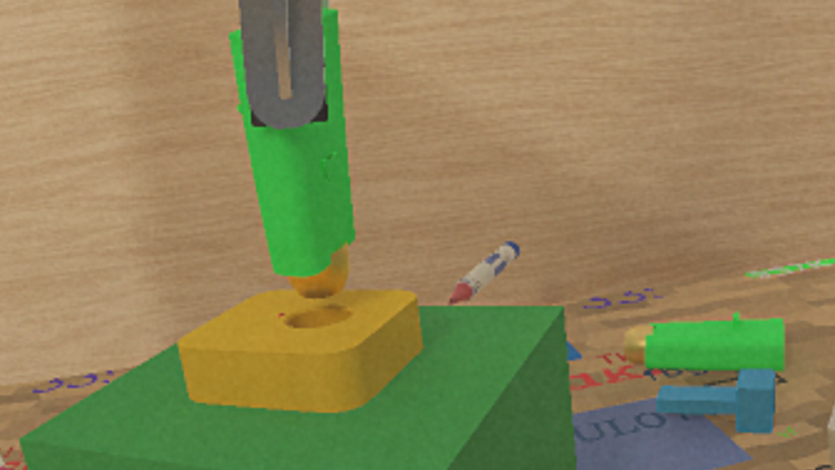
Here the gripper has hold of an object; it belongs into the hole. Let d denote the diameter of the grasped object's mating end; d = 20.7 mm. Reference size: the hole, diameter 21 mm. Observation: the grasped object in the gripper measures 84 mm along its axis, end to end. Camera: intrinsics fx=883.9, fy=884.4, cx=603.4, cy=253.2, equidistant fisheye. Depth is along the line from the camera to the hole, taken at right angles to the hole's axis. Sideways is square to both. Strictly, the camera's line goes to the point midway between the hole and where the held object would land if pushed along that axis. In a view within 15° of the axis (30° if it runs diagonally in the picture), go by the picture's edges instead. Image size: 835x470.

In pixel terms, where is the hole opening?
(318,316)
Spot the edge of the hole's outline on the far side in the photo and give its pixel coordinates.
(317,307)
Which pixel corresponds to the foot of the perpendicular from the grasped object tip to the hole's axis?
(315,292)
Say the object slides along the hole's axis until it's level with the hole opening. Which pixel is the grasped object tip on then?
(324,310)
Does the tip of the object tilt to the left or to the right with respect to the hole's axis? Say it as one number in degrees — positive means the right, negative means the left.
1
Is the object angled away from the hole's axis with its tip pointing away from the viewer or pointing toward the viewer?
Away
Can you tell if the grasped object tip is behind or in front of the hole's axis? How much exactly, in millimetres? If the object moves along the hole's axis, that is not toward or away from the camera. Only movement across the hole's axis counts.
Can't tell exactly from this view: somewhere between 3.0 mm behind and 15.0 mm behind. I'd look again from closer, or from another side.
